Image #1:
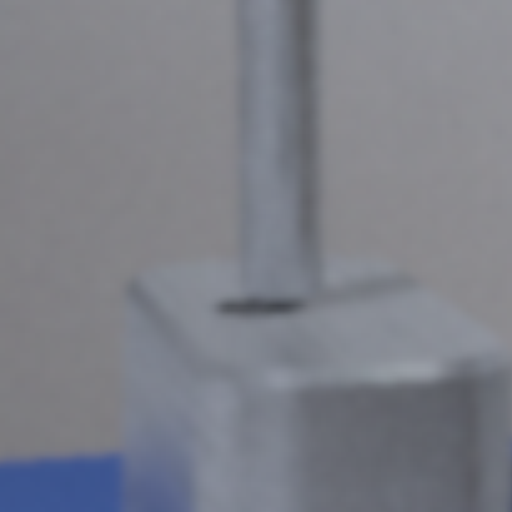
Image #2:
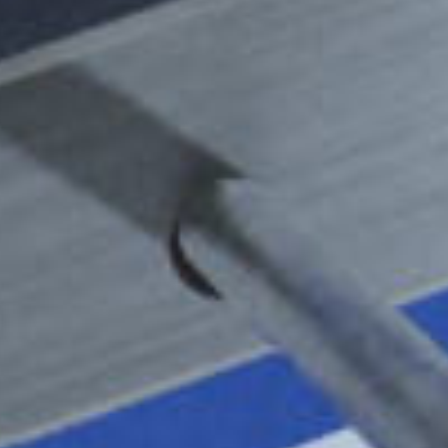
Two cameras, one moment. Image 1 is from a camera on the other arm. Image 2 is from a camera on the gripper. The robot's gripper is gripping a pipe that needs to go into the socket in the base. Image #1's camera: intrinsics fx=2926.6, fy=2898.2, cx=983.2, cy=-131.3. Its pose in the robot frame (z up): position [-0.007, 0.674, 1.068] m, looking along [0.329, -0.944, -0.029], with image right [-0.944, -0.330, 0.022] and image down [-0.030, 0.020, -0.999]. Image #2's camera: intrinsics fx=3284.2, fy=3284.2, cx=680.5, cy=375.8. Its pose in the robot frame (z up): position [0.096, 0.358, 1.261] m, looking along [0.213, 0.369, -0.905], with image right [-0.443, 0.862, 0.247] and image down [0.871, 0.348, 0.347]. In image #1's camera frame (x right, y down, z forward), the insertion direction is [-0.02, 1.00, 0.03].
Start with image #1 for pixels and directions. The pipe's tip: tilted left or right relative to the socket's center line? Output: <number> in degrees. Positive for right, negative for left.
1
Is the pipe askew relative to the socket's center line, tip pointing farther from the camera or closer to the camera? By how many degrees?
10° farther
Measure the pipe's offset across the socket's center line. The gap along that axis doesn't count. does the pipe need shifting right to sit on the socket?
no
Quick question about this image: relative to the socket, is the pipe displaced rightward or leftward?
It's displaced rightward.
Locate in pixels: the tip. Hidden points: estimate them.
(281, 286)
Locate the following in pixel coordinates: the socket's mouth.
(260, 306)
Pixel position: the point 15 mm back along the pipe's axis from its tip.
(280, 146)
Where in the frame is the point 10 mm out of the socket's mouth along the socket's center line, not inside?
(261, 209)
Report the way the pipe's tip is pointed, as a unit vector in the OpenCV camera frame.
[-0.04, 0.98, 0.21]
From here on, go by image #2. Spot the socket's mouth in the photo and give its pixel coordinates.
(226, 245)
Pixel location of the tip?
(229, 228)
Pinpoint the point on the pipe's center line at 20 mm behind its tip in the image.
(311, 307)
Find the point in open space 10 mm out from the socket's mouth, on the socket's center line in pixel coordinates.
(242, 285)
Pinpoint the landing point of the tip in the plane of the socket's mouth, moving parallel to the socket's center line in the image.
(226, 220)
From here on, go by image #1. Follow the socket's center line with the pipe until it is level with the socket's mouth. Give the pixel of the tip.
(281, 306)
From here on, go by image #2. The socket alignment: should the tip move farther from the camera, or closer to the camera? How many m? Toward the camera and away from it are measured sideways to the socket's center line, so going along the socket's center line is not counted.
0.0019 m farther
